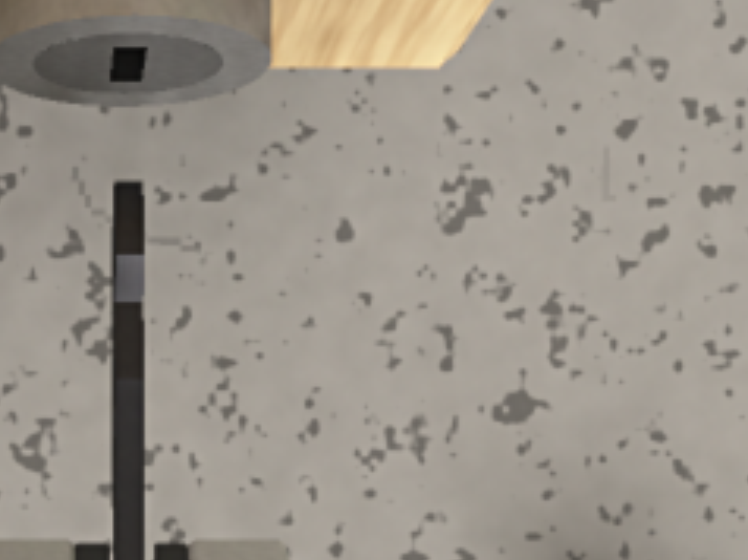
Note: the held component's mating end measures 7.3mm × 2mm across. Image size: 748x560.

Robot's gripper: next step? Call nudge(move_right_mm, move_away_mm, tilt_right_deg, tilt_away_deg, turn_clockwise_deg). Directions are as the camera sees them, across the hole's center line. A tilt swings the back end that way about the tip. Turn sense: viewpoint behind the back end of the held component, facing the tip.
nudge(0.0, 0.0, 0, 0, 0)
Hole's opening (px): (127, 64)
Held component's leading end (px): (128, 184)
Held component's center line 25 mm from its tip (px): (128, 541)
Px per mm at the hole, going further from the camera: 4.5
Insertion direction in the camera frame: [0.00, -1.00, 0.03]
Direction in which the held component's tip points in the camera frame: [0.00, -1.00, 0.03]
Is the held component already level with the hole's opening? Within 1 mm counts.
No
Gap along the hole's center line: 8.5 mm
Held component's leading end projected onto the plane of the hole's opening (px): (127, 64)
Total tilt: 0 degrees
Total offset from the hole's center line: 0.0 mm
